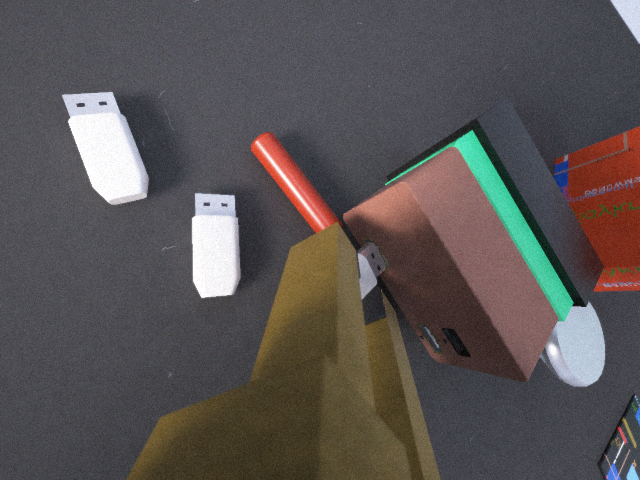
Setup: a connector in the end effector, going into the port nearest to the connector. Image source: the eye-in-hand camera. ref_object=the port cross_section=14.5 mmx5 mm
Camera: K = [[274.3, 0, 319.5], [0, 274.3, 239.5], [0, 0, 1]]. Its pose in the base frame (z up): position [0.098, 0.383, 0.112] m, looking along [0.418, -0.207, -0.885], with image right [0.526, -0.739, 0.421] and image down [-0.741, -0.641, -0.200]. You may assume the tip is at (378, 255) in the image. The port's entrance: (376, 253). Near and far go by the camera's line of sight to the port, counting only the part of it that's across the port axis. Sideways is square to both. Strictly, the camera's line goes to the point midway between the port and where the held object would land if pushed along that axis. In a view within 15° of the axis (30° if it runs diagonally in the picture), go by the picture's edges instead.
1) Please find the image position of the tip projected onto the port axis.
(376, 254)
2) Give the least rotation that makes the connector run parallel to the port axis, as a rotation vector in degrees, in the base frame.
[0, 0, -3]
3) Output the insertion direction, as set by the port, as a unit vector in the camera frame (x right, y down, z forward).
[0.72, -0.51, 0.46]
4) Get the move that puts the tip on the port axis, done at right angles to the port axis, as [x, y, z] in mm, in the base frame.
[0.2, 0.7, -0.7]
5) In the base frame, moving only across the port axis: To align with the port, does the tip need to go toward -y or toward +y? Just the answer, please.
+y
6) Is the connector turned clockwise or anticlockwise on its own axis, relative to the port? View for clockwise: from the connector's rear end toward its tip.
Clockwise
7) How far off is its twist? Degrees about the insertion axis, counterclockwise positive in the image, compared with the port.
-15
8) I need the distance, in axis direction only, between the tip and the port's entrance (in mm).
0 mm
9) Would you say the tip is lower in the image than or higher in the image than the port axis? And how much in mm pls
Lower, 1 mm
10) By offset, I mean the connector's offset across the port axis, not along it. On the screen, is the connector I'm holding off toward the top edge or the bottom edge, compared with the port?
bottom
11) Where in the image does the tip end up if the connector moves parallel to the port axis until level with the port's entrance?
(378, 255)
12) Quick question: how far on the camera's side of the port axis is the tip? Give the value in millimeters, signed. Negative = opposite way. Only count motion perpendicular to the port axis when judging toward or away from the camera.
0
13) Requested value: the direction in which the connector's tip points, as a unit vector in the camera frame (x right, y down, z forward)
[0.70, -0.55, 0.45]
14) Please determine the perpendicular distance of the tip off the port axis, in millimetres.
1 mm
